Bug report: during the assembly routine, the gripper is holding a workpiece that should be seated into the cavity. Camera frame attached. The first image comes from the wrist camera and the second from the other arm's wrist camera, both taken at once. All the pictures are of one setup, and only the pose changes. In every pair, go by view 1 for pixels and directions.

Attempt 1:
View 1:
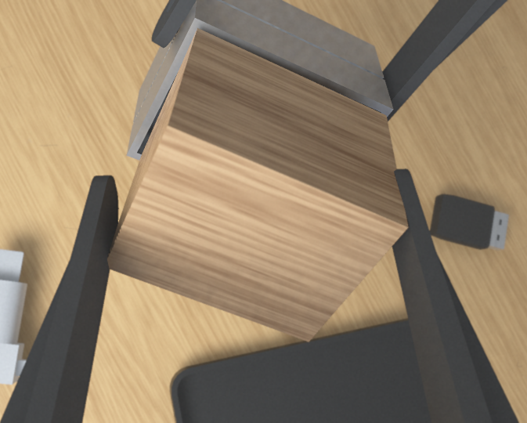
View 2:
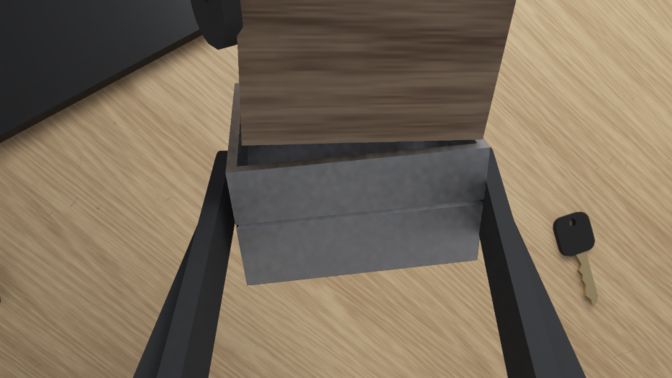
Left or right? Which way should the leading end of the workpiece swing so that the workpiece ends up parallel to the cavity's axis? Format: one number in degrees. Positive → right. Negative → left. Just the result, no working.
-4
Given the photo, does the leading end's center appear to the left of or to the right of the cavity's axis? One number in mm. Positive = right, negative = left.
+1
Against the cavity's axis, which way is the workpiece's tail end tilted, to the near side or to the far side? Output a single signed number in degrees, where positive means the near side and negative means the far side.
+5
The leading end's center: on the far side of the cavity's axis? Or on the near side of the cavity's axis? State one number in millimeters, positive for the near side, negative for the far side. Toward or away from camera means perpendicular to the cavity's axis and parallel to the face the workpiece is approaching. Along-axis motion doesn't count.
+2
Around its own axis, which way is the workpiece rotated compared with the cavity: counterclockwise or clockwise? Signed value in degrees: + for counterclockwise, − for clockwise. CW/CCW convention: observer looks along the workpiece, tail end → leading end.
+3
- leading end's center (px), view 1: (258, 136)
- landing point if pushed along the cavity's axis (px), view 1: (258, 125)
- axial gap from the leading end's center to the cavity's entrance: 5 mm

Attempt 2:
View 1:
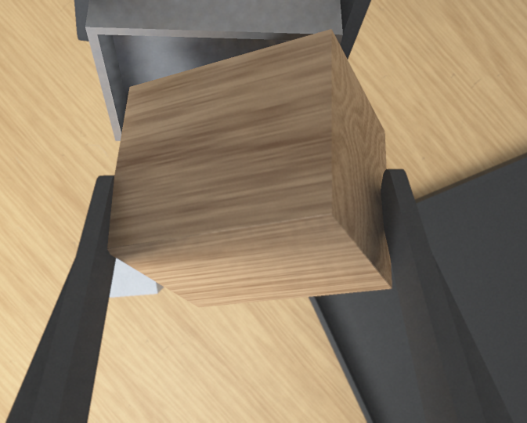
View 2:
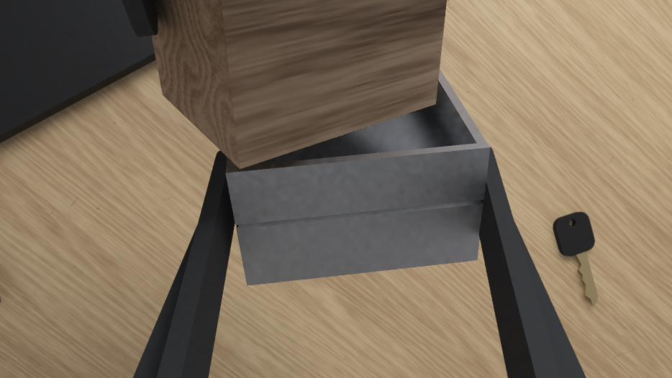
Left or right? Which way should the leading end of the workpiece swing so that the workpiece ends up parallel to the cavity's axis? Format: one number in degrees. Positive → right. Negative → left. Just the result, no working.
-3
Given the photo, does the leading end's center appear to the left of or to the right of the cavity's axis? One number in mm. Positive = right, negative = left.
+11
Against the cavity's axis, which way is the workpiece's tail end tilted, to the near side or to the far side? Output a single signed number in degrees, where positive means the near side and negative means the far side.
0
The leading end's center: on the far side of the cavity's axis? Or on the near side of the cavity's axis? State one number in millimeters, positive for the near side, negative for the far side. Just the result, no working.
0
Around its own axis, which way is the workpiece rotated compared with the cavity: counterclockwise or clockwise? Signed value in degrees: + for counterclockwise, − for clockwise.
+29
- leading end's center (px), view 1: (261, 109)
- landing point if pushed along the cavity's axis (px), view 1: (261, 95)
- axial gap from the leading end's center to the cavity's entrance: 4 mm

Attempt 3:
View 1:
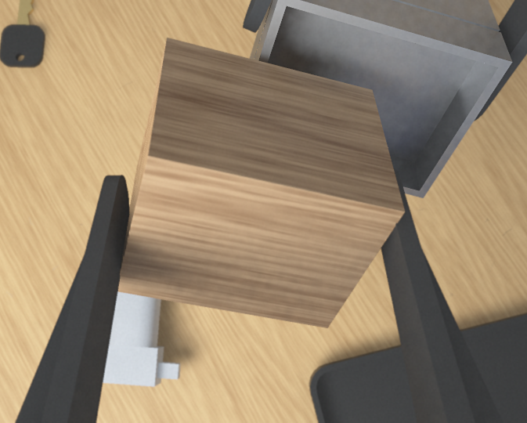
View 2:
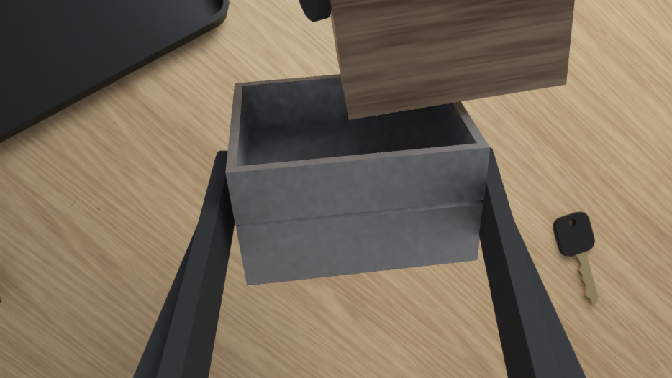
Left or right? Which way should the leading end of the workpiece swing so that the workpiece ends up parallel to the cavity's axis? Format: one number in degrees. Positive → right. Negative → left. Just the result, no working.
+6
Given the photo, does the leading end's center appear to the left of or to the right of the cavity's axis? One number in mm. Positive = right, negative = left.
-26
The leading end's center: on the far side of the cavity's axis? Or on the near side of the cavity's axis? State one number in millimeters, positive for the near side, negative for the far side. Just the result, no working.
-5
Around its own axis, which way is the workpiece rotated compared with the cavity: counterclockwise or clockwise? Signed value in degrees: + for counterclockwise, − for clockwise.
-2
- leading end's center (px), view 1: (248, 130)
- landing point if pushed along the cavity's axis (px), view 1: (249, 120)
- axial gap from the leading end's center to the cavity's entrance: 4 mm

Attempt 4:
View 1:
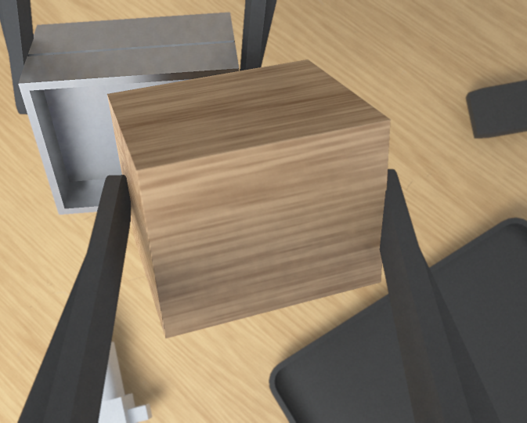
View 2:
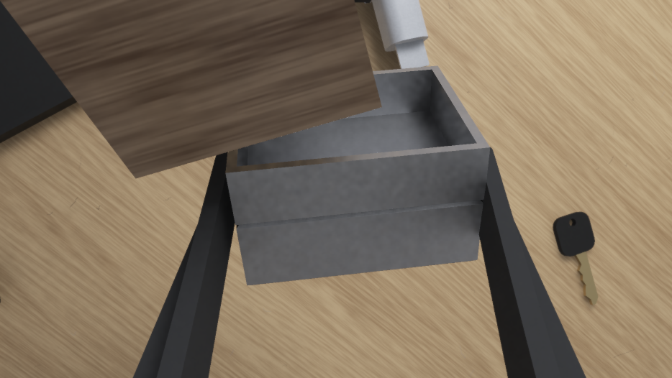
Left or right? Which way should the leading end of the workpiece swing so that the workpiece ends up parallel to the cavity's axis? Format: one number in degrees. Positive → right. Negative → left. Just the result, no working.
+12
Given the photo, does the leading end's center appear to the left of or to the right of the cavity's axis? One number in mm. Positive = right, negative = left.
+19
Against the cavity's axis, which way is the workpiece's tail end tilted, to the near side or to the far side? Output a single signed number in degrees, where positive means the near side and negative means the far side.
+13
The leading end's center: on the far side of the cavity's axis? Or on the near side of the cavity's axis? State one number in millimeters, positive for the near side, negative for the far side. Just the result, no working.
+7
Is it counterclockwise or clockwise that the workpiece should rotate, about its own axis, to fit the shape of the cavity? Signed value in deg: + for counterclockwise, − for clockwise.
0
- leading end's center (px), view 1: (218, 150)
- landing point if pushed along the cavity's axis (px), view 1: (215, 123)
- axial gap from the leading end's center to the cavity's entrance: 11 mm

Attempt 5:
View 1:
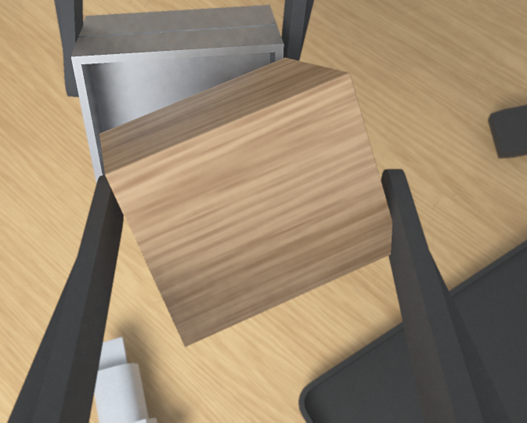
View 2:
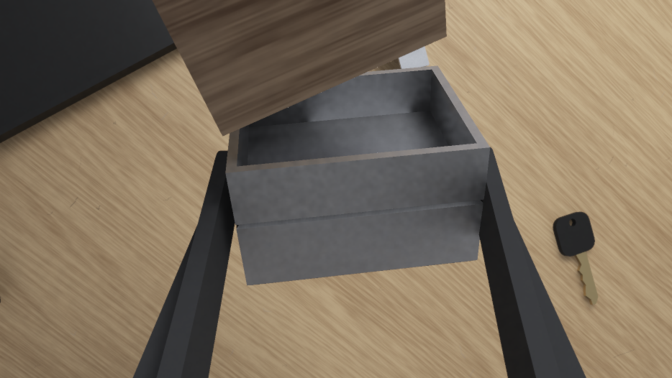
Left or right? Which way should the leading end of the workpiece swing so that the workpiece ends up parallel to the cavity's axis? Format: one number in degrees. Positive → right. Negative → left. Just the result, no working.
+9
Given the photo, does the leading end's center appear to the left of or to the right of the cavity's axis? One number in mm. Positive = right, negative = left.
+9
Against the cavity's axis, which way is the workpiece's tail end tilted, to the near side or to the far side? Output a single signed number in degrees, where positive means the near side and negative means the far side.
+18
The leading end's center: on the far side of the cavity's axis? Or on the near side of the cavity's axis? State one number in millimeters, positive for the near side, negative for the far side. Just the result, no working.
-2
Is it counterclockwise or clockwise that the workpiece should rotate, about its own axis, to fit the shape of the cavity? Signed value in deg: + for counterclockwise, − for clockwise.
-15
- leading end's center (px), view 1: (221, 166)
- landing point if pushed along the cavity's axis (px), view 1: (217, 131)
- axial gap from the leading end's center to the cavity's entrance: 18 mm

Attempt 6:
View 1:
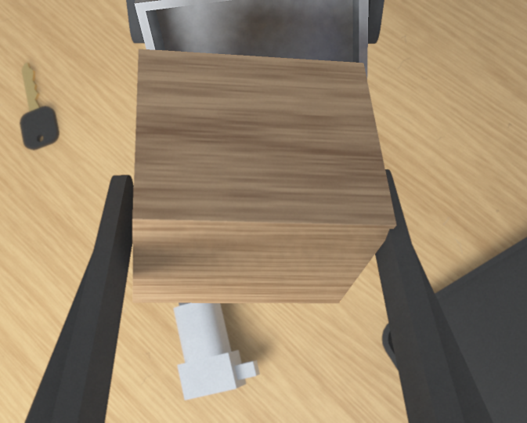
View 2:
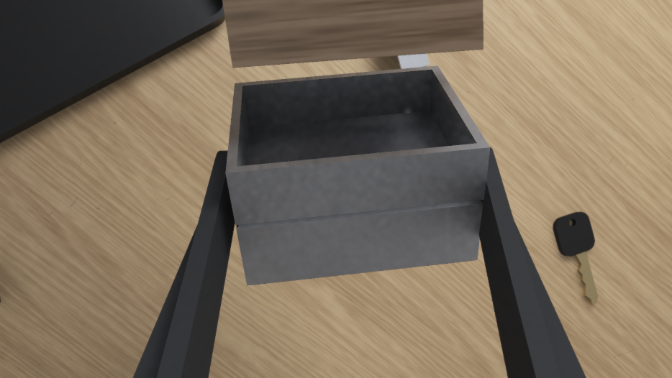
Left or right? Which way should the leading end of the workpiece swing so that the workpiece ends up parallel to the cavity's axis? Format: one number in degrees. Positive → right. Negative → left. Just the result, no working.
+3
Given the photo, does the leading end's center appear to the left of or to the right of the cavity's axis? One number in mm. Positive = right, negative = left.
-5
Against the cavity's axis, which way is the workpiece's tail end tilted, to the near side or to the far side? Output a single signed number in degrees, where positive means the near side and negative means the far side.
-16
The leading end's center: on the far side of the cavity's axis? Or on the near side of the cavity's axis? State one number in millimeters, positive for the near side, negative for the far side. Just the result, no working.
-2
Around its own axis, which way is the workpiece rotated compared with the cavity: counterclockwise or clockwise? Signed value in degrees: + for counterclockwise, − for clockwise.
-15
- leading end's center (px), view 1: (240, 113)
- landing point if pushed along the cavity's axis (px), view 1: (240, 80)
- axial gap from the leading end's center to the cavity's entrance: 14 mm
